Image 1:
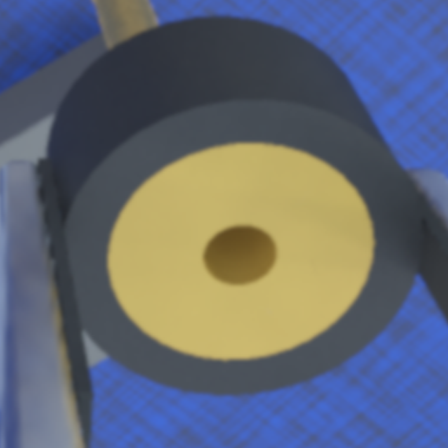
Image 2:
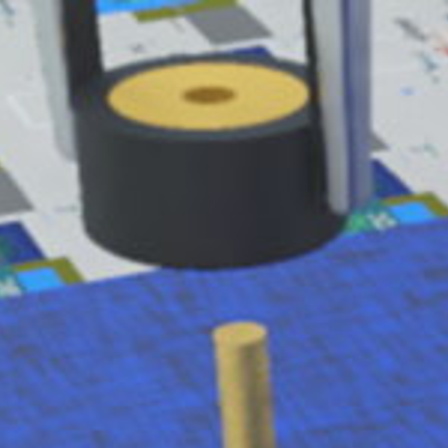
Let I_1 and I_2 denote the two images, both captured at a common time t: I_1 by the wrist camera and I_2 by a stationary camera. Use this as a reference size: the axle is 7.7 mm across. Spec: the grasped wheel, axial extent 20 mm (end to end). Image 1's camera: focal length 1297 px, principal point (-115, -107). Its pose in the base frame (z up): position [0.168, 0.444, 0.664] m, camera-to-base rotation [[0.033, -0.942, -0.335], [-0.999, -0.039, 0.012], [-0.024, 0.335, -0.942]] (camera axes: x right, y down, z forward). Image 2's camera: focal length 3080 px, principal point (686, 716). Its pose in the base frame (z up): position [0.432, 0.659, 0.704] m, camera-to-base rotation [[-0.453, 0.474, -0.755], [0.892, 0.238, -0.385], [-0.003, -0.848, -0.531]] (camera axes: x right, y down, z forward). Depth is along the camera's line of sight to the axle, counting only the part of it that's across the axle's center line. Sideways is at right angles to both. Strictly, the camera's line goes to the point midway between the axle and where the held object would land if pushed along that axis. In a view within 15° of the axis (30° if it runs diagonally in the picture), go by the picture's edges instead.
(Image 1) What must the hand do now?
Tilt the grasped wheel's tail end 2.1° closer to the camera, pivoting on its leading end. Move the grasped wheel 3.2 mm left and 5.5 mm closer to the camera. Then push it straight on.
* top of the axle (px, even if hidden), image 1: (144, 68)
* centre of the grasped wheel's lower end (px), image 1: (204, 154)
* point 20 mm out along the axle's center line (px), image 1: (172, 146)
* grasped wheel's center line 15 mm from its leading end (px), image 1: (231, 229)
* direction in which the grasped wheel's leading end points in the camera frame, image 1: [0.03, -0.37, 0.93]
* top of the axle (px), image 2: (240, 333)
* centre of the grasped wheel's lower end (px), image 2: (216, 223)
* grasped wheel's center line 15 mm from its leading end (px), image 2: (210, 125)
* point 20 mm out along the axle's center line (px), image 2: (228, 207)
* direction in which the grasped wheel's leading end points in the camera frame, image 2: [-0.02, 0.87, 0.50]
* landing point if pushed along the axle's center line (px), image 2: (225, 317)
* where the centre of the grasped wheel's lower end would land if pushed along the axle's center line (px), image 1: (181, 95)
